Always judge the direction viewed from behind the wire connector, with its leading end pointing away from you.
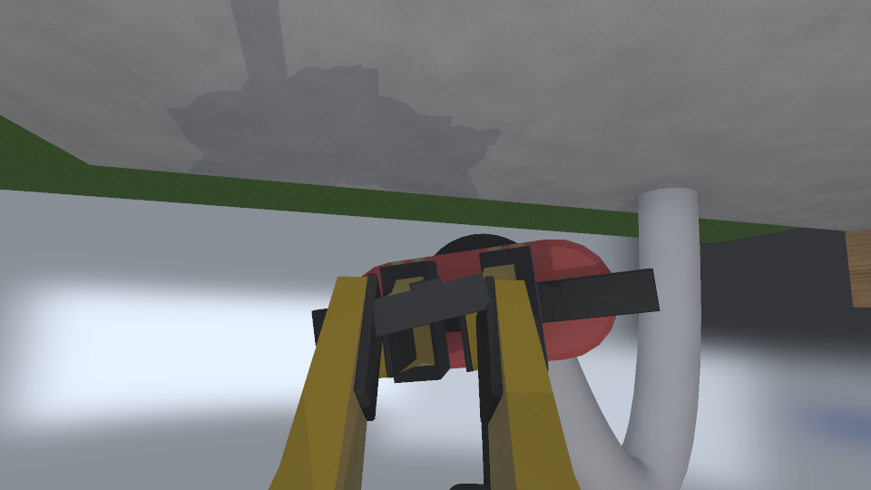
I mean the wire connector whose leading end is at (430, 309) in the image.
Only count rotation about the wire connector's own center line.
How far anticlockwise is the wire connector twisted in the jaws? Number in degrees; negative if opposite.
15

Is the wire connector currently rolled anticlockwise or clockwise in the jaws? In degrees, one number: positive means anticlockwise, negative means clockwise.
15
